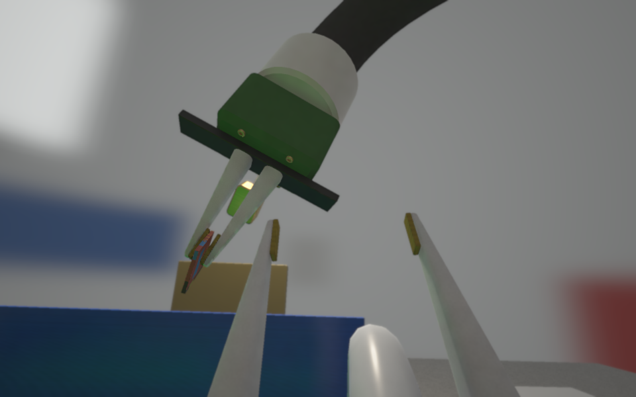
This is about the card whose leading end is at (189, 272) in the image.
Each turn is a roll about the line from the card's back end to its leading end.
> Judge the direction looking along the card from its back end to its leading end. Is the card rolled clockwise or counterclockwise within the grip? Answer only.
clockwise

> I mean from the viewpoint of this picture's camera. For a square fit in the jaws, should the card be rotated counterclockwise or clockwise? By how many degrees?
8.2 degrees clockwise

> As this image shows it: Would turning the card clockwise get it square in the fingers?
yes
